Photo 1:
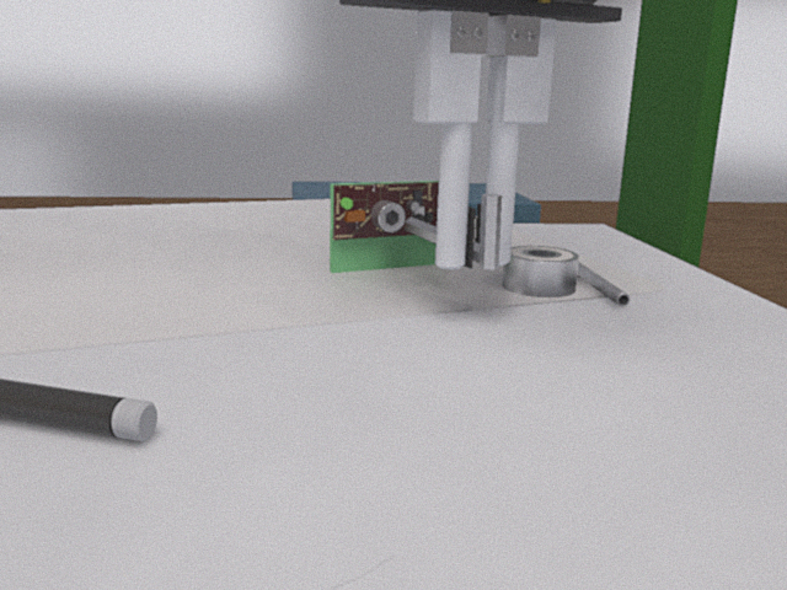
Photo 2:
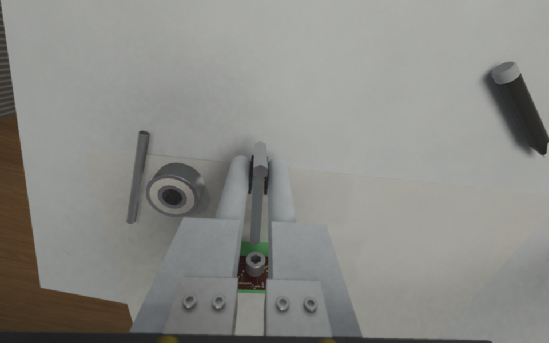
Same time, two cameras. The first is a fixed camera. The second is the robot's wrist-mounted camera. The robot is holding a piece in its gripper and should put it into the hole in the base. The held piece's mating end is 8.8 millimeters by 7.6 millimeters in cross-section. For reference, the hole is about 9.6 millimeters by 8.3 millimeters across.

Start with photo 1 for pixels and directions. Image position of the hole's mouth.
(392, 218)
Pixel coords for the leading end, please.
(410, 224)
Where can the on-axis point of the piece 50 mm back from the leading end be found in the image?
(456, 243)
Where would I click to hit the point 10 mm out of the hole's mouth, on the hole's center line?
(399, 221)
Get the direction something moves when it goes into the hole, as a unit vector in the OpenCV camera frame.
[-0.42, -0.26, 0.87]
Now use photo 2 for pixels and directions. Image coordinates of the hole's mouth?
(255, 259)
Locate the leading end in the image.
(254, 241)
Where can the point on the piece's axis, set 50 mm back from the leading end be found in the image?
(257, 189)
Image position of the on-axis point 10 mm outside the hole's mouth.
(256, 250)
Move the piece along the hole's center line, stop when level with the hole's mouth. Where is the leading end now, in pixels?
(253, 258)
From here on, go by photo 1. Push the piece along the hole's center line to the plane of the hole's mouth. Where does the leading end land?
(395, 218)
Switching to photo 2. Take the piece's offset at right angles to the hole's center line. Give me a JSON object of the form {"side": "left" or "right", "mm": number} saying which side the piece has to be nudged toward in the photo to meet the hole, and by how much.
{"side": "right", "mm": 1.7}
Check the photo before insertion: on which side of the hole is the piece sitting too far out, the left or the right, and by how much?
The left, 1.7 mm
